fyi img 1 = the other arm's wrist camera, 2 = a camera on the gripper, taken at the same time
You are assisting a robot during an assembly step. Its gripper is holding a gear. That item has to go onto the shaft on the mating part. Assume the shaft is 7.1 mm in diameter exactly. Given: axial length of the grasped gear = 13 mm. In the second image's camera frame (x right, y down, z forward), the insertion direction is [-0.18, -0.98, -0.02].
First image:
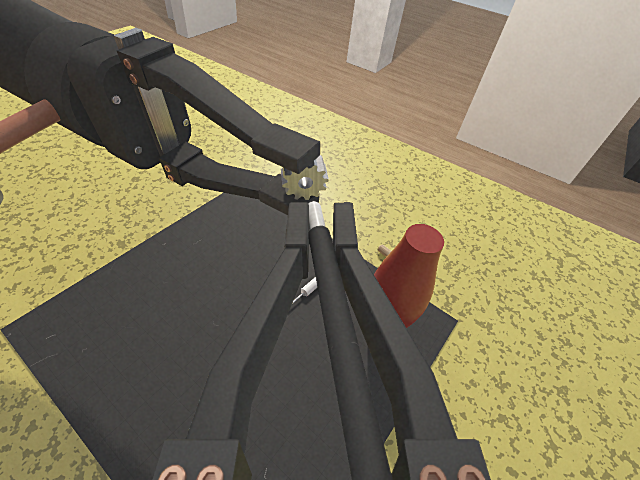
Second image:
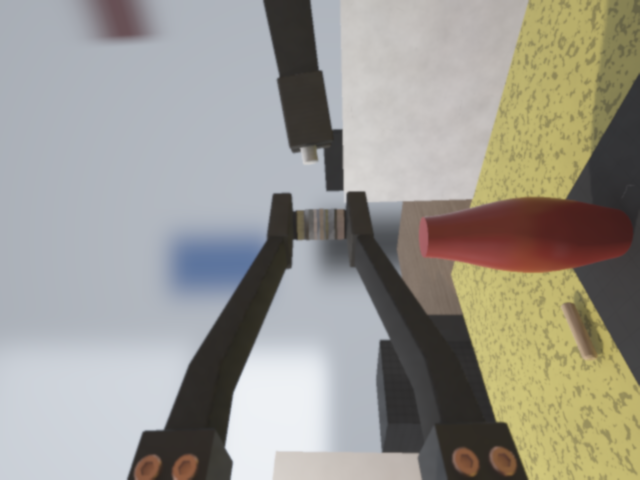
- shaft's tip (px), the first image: (313,207)
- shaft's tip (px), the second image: (311,162)
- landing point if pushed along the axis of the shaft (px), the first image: (310,207)
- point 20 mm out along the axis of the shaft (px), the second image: (318,205)

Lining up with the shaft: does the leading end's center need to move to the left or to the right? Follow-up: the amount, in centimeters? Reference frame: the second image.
right, 0.01 cm
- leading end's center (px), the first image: (305,183)
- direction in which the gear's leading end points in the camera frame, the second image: [-0.02, -1.00, -0.02]

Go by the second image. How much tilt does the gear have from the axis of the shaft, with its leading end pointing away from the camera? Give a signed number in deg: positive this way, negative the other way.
0
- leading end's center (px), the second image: (319,210)

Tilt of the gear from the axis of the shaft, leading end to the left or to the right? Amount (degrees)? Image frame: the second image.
right, 9°
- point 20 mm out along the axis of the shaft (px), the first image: (308,185)
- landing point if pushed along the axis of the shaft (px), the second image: (310,162)
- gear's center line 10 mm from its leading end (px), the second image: (320,232)

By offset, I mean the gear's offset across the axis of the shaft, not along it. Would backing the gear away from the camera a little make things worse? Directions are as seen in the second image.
No

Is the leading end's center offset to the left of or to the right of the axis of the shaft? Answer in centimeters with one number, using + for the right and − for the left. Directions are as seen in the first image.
-0.12
